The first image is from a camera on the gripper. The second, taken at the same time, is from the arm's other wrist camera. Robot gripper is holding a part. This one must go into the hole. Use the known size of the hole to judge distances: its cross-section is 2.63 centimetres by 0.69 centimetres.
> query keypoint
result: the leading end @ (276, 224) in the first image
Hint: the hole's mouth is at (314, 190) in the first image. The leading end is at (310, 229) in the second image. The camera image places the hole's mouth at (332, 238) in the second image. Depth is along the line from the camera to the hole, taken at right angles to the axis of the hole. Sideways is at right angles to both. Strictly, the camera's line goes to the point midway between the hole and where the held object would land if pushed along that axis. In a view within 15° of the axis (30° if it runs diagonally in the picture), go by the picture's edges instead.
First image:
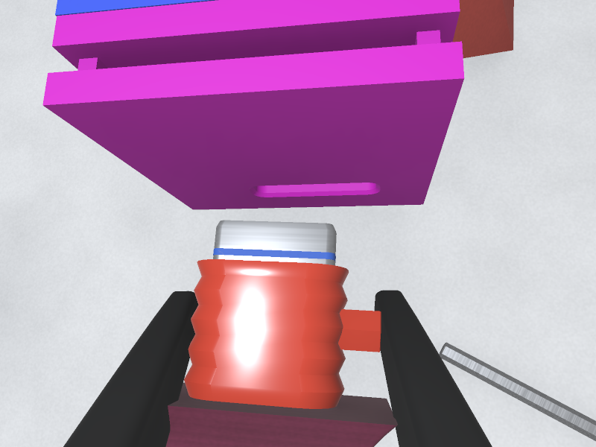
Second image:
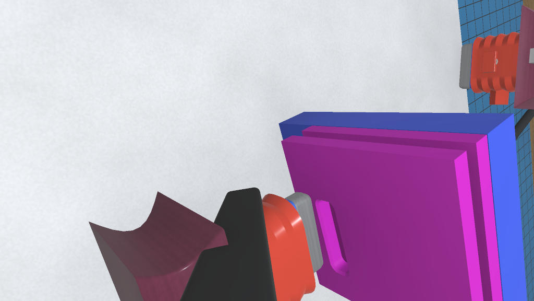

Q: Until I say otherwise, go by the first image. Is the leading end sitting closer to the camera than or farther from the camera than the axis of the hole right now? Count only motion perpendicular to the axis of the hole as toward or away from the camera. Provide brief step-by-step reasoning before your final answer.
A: The first image: leading end at (276, 224), hole at (314, 190)
The second image: leading end at (310, 229), hole at (332, 238)
Let g be the gap along the axis, d the offset away from the first image's camera, and s the offset to the right in the first image
s ≈ -7.8 mm
In the first image it looks 7.4 mm out along the axis: 0.95 g + 0.3 d + 0.01 s = 7.4
In the second image it looks -5.9 mm across the axis (down is positive): -0.76 d + 0.65 s = -5.9
Solving: g = 7.5 mm, d = 1.1 mm
So: Farther
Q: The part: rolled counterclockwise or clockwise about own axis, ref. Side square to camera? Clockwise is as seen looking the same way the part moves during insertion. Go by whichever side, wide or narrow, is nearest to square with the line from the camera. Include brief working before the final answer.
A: Across its leading end, its midline runs from (221, 223) to (333, 226)
Square to the camera, that would run from (219, 220) to (333, 228)
So it's rolled about 11° counterclockwise
So: Counterclockwise
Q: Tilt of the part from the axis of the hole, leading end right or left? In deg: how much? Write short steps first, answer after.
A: Leading end at (276, 224)
30 mm back along its center line: (265, 371)
If it were straight, that would be at (271, 372)
The difference has a component of 6.0 px left
At about 5.05 px/mm, that's 6.0 / 5.05 = 1.2 mm
Its rear end leans asin(1.2 / 30) = 2° that way, so its leading end points right
So: Right, 2 deg
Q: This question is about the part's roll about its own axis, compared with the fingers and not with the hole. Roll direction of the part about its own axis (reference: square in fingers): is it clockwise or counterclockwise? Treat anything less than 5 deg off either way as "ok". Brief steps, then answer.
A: Across its leading end, its midline runs from (221, 223) to (333, 226)
Square in the fingers, that would run from (220, 221) to (333, 228)
So it's rolled about 7° counterclockwise
So: Counterclockwise
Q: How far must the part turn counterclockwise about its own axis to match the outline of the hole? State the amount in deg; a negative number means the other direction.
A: 2
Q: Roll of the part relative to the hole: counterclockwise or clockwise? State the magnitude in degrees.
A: Clockwise, 2 deg
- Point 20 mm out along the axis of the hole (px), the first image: (312, 284)
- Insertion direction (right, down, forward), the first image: [0.02, -0.97, 0.23]
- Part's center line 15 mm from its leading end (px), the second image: (272, 253)
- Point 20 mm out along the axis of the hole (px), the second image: (286, 273)
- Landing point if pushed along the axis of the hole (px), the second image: (327, 217)
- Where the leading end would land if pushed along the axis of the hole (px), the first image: (277, 191)
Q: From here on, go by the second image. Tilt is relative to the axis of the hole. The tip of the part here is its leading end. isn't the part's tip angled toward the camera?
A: no
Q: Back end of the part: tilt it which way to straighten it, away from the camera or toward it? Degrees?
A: Away from the camera, 2°
